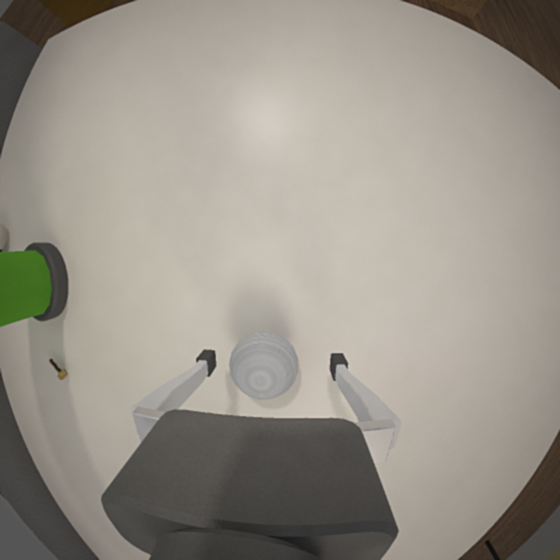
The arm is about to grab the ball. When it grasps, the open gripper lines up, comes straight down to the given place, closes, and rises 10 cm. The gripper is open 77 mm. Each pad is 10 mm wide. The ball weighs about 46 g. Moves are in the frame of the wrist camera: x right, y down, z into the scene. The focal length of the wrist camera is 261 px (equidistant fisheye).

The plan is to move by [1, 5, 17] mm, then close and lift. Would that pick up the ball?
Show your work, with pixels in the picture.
Open fingertips: [223, 358] and [326, 361]
Their height above the table: 31 mm
Way in: clear.
The fingers overlap it by 21 mm from their tips.
Width at the pads: 50 mm
Once gripped, the pads press on it about 10° from head-on.
Weight: about 46 g
Center of mass: [263, 365], 7 mm horizontally from the middle of where it's gripped
The pads can hold that.
Answer: Yes

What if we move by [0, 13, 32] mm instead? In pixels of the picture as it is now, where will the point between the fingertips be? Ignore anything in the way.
[273, 364]

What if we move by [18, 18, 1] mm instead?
[298, 384]
